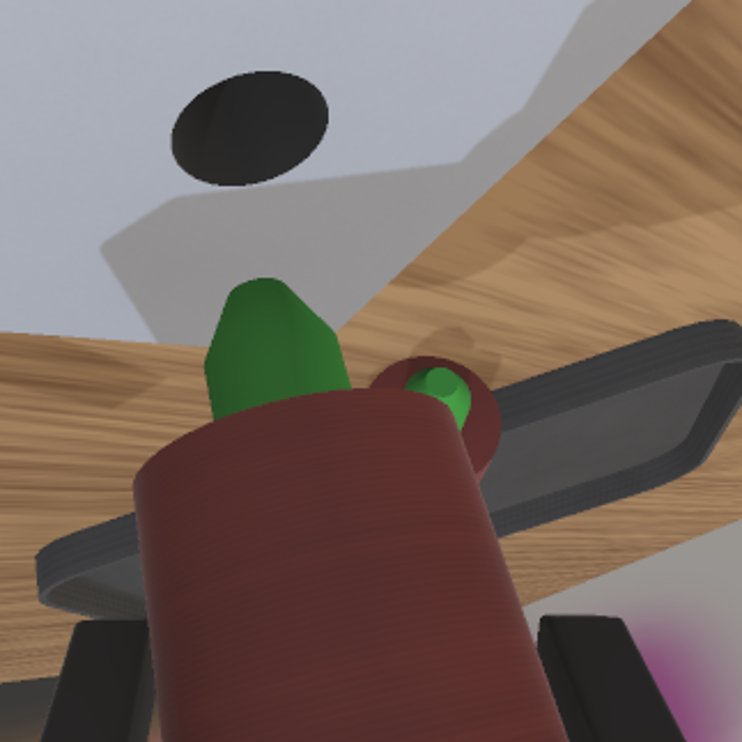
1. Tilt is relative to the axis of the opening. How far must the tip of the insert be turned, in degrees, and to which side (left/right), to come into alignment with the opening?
2 degrees, left
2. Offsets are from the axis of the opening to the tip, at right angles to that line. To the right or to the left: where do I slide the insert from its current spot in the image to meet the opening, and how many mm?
To the right, 4.5 mm
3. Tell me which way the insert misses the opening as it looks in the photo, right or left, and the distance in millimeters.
Left, 4.5 millimeters
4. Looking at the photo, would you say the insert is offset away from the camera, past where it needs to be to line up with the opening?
Yes
